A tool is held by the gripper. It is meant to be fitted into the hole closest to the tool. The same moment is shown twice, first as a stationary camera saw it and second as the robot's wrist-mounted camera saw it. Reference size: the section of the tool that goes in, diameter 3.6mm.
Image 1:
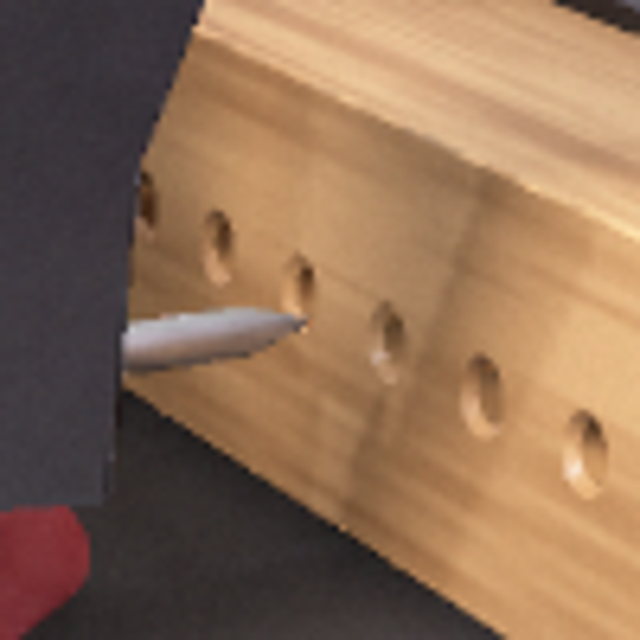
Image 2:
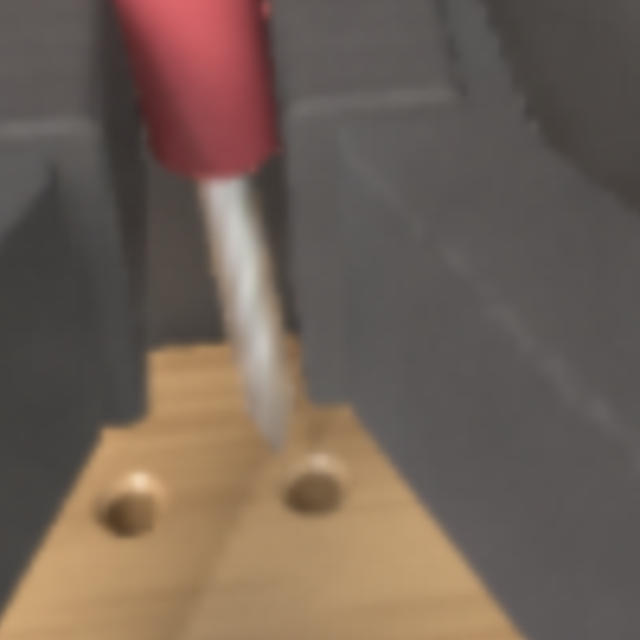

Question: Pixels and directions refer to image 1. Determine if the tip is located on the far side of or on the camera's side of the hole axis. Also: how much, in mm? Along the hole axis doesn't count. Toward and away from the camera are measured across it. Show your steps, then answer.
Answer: Image 1: tip at (310, 321), hole at (387, 343)
Image 2: tip at (279, 451), hole at (314, 484)
Let g be the gap along the axis, d the offset away from image 1's camera, and s the offset downward in image 1
s ≈ -2.0 mm
In image 1 it looks 5.3 mm out along the axis: 0.88 g + 0.47 d = 5.3
In image 2 it looks -2.3 mm across the axis (right is positive): 0.95 d - 0.31 s = -2.3
Solving: g = 7.7 mm, d = -3.1 mm
Final answer: camera's side, 3.1 mm
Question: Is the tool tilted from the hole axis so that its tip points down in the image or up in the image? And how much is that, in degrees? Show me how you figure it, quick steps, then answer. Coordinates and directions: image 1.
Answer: Tip at (310, 321)
10 mm back along its center line: (186, 340)
If it were straight, that would be at (182, 331)
The difference has a component of 9.6 px down in the image
At about 14.34 px/mm, that's 9.6 / 14.34 = 0.7 mm
Its rear end leans asin(0.7 / 10) = 4° that way, so its tip points up in the image
Final answer: up, 4°
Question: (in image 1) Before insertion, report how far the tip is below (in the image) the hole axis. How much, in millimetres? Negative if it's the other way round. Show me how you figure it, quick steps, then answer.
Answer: Tip at (310, 321), hole at (387, 343)
Gap along the axis ≈ 7.7 mm
Pushed straight in, it lands at (405, 314)
Its miss has a component of 27.4 px up in the image
Scale that way ≈ 13.91 px/mm
Offset = 27.4 / 13.91 = 2.0 mm
Final answer: -2.0
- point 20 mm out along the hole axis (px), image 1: (136, 363)
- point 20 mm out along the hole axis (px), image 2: (297, 299)
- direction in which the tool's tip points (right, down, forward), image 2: [0.09, 0.78, 0.62]
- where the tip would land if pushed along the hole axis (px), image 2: (287, 517)
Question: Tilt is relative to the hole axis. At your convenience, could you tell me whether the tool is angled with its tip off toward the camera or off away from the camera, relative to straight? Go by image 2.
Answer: Toward
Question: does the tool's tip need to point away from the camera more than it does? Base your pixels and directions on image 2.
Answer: yes
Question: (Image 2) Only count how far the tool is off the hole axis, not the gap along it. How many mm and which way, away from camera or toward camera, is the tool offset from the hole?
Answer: 2.8 mm toward the camera.
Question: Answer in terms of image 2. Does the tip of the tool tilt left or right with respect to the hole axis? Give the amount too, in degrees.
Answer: right, 3°
